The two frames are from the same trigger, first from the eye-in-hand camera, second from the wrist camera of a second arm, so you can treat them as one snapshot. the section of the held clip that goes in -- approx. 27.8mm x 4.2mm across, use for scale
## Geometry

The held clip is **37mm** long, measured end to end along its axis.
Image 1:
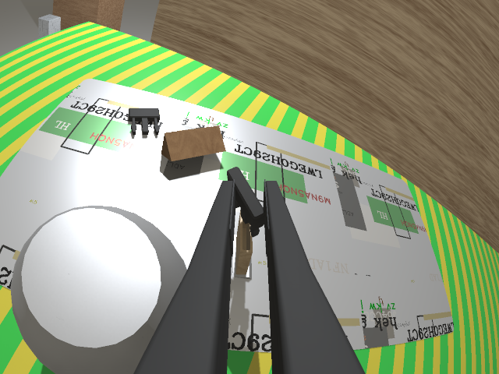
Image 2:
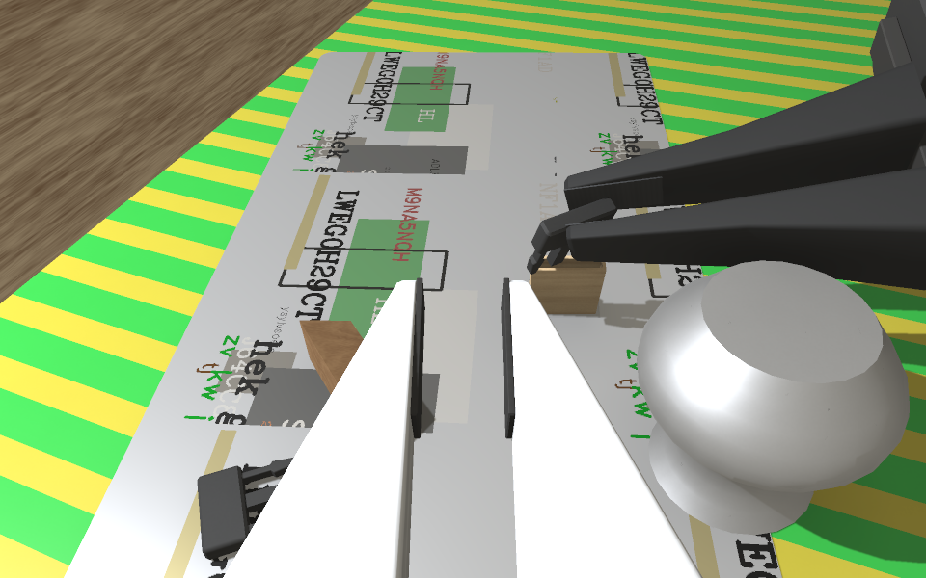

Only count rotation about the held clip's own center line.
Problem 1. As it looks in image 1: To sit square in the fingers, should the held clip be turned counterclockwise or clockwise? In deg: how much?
Clockwise, 28°

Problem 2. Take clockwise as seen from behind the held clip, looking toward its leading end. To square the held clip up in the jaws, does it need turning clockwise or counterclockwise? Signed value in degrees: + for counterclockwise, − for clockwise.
-28

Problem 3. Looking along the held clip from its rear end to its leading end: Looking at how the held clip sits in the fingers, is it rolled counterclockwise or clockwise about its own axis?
Counterclockwise
